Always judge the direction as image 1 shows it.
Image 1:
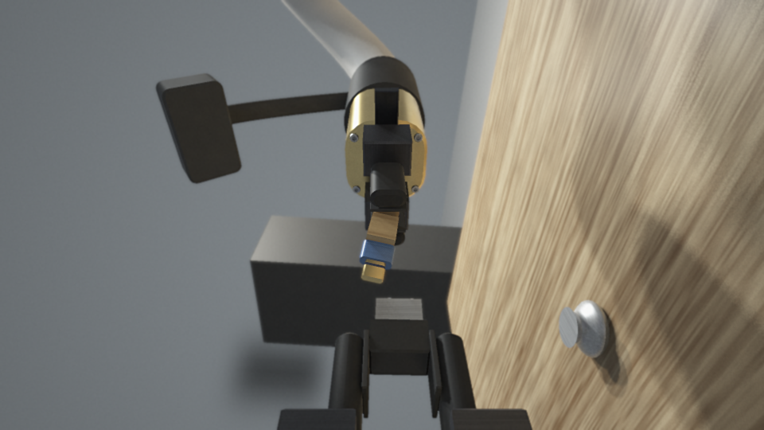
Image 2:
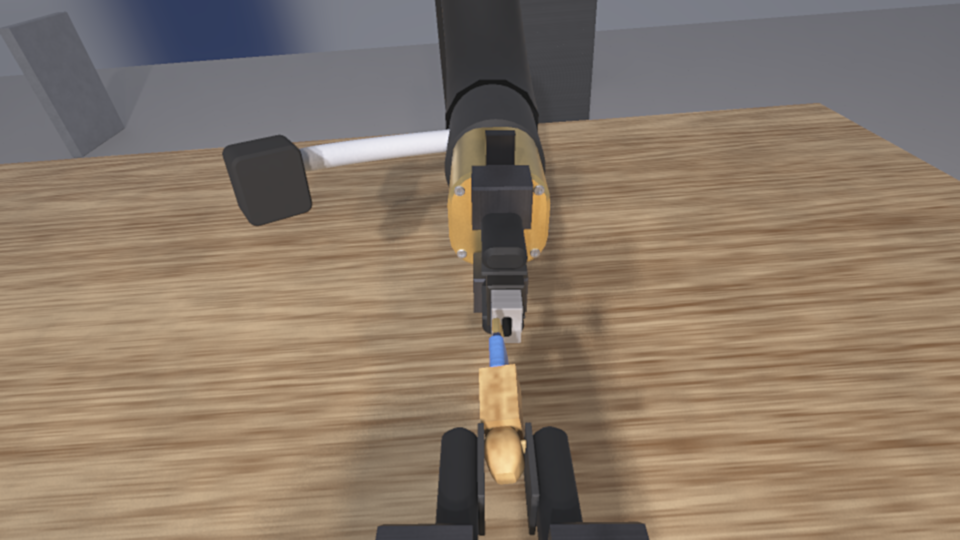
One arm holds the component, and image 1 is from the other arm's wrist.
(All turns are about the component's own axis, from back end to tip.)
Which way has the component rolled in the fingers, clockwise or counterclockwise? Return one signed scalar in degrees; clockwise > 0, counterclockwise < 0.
10
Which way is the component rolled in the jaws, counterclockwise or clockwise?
Clockwise
